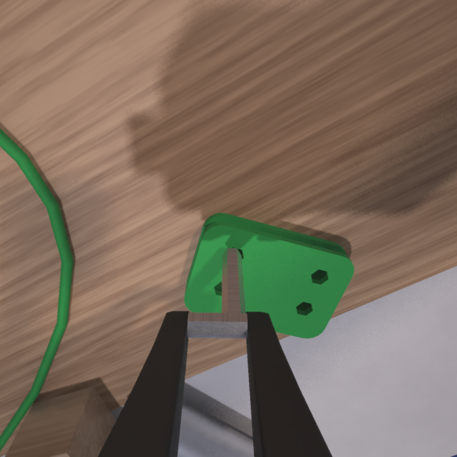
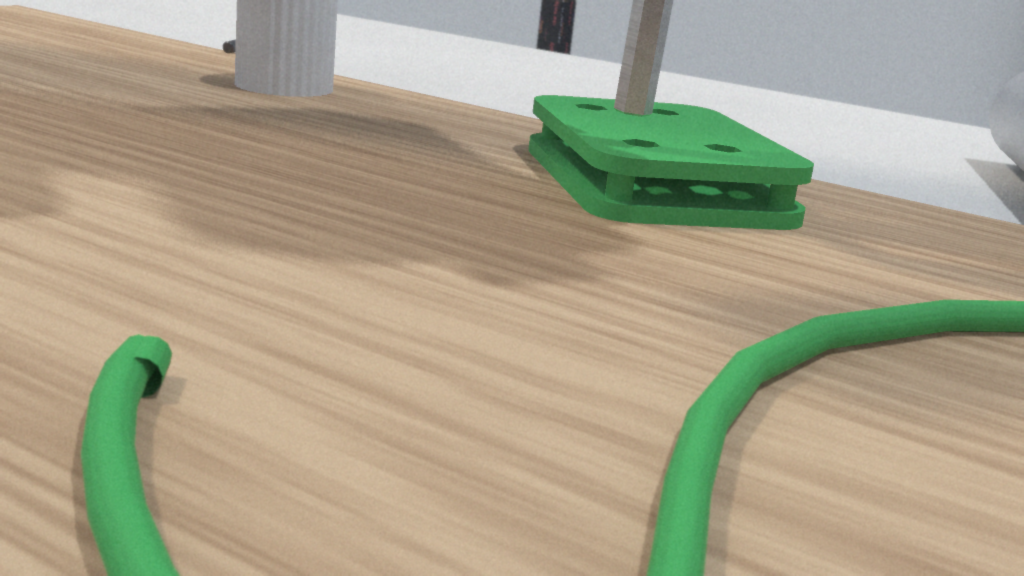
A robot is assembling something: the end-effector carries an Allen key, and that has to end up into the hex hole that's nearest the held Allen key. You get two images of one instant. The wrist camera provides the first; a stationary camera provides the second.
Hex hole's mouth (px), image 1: (234, 255)
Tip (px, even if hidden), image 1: (231, 254)
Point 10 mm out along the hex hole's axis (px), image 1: (235, 269)
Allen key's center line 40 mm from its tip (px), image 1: (234, 333)
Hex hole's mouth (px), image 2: (641, 143)
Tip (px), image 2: (632, 113)
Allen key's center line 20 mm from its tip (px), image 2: (652, 2)
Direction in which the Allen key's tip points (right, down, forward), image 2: [-0.15, 0.94, 0.31]
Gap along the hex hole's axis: 6.0 mm
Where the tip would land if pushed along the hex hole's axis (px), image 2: (628, 144)
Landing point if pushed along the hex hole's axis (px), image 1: (231, 246)
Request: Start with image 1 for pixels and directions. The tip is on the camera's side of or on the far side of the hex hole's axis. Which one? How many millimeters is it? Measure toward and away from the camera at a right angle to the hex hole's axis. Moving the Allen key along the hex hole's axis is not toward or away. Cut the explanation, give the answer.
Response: Camera's side, 4.0 mm
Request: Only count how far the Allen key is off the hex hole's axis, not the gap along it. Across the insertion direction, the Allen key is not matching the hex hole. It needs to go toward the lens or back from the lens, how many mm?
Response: Back from the lens, 4.0 mm.
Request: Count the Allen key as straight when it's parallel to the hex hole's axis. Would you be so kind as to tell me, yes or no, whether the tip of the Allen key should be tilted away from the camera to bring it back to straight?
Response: Yes
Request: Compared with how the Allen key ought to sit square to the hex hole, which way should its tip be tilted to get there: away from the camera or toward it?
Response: Away from the camera
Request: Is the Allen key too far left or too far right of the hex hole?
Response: left
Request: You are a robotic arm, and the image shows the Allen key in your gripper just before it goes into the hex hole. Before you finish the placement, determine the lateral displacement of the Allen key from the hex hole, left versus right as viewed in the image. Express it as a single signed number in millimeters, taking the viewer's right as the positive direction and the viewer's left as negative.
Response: -1.1 mm
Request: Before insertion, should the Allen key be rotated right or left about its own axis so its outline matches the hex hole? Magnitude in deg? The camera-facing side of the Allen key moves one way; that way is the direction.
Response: Right, 15.4°
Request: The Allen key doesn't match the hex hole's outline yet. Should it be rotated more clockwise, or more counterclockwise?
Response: It should be rotated more clockwise.
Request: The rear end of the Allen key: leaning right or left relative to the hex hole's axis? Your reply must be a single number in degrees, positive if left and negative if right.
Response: 0.8
